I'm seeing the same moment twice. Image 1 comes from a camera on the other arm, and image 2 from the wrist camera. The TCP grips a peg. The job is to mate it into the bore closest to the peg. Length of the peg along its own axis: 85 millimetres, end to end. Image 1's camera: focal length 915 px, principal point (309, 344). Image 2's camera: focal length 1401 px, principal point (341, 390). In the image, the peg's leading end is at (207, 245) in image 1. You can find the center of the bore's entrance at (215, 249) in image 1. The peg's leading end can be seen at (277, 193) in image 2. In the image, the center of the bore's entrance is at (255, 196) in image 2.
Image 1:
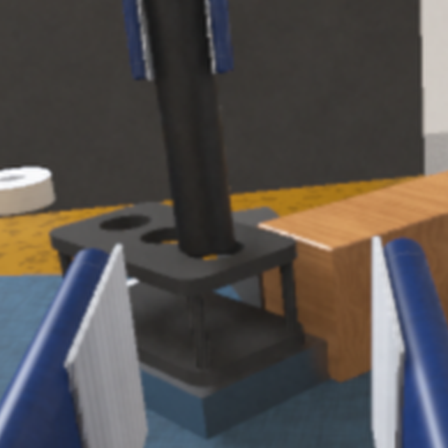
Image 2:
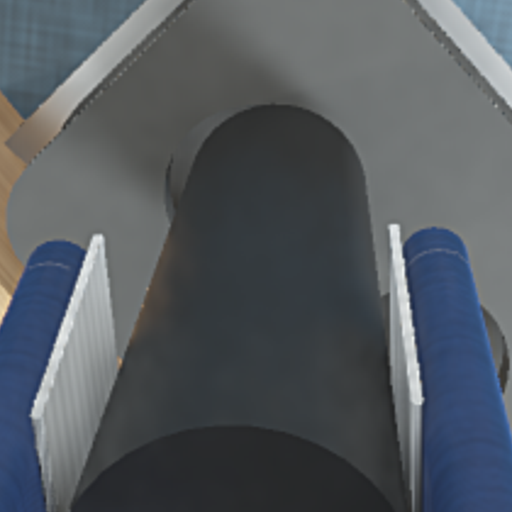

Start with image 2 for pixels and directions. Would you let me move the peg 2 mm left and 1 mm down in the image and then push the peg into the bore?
Yes. It's already straight, so go ahead.
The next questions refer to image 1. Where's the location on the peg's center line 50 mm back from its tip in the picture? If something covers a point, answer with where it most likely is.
(188, 96)
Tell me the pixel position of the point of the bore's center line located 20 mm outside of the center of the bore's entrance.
(208, 192)
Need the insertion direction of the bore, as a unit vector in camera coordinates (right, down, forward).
[0.07, 0.91, 0.41]
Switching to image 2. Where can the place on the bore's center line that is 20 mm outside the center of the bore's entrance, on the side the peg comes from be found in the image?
(247, 248)
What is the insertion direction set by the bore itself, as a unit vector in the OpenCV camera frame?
[-0.02, -0.38, 0.92]
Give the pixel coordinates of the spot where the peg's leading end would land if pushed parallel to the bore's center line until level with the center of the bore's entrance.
(278, 189)
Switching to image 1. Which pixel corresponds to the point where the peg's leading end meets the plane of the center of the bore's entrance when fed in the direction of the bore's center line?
(207, 250)
